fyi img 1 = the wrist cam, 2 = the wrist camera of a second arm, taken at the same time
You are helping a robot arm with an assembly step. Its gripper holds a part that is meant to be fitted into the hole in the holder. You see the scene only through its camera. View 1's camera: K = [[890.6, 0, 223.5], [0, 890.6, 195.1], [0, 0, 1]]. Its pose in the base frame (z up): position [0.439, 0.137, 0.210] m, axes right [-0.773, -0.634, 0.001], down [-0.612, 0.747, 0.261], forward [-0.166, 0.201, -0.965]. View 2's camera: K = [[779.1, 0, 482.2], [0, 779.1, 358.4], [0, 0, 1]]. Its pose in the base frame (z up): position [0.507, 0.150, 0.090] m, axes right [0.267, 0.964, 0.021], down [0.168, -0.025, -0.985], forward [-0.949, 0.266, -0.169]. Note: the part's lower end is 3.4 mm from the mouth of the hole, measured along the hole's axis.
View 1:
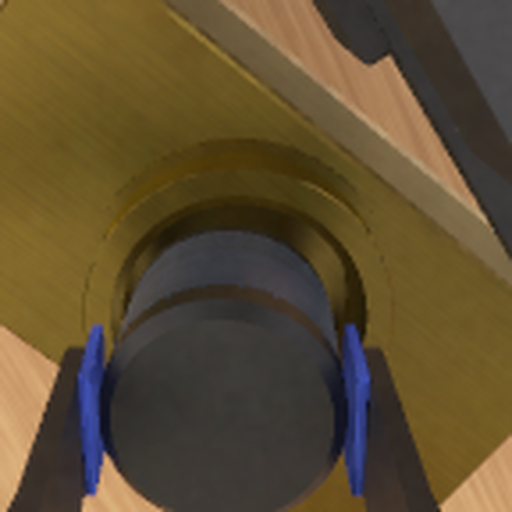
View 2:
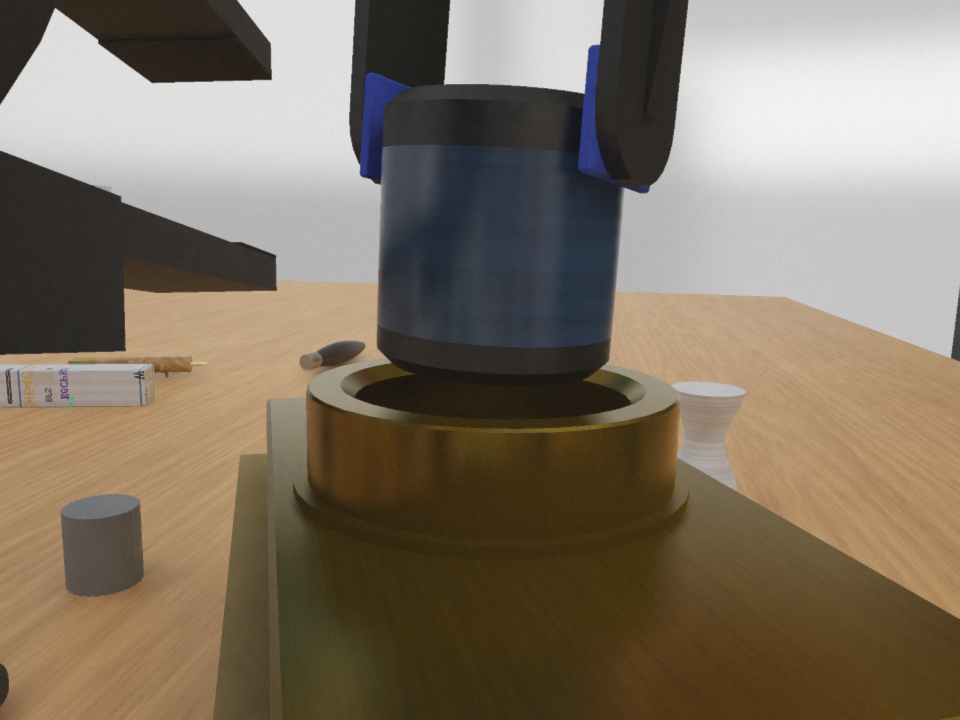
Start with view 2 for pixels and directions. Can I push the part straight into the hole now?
Not yet. Swing the part's tail end 2° left, pivoting on its leading end. Move the part 2.6 mm away from the camera. Then slide it straight in.
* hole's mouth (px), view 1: (238, 320)
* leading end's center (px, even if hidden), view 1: (231, 315)
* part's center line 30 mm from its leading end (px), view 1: (223, 401)
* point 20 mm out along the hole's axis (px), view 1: (240, 372)
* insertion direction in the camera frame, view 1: [0.00, -0.26, 0.97]
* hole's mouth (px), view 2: (492, 382)
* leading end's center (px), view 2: (492, 362)
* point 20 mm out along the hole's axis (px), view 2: (496, 245)
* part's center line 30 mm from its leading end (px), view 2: (504, 147)
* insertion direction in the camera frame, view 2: [-0.02, 0.99, 0.17]
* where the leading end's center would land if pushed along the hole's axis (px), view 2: (491, 386)
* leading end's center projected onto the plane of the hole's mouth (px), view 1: (231, 307)
